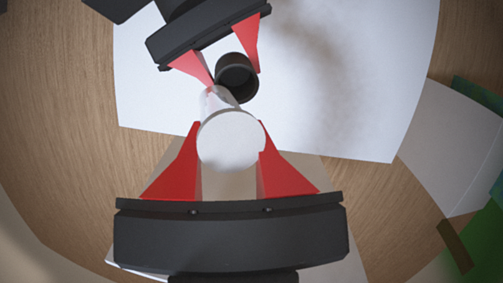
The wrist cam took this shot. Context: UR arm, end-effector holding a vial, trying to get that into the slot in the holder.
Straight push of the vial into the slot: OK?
Not yet. Swing the vial's back end 8° to the left and 12° further from the camera, pivoting on its tip. Move the vial 19 mm to the right and 10 mm nearer to the camera. Then slide it straight in.
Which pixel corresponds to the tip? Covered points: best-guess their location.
x=215, y=102
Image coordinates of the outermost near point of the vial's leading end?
x=213, y=86
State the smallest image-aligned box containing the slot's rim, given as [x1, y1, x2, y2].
[217, 67, 255, 102]
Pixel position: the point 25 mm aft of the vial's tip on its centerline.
x=219, y=112
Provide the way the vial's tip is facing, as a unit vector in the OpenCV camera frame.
[-0.19, -0.41, 0.89]
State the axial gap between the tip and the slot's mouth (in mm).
7
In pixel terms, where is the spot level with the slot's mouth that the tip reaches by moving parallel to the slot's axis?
x=215, y=97
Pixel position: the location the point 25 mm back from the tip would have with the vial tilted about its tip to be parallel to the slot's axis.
x=215, y=118
